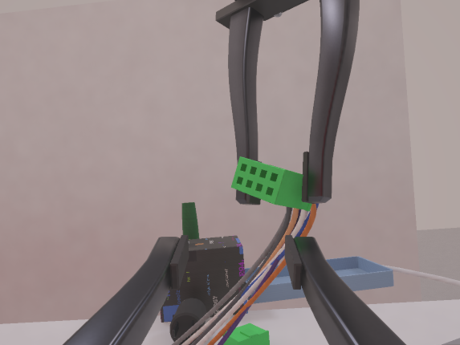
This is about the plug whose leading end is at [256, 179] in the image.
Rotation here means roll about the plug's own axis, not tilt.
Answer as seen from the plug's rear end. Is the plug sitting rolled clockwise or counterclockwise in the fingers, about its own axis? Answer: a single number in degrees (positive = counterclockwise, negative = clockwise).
18
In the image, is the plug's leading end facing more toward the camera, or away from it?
Toward
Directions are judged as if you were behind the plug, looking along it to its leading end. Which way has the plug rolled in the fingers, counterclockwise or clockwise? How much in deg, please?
Counterclockwise, 18°
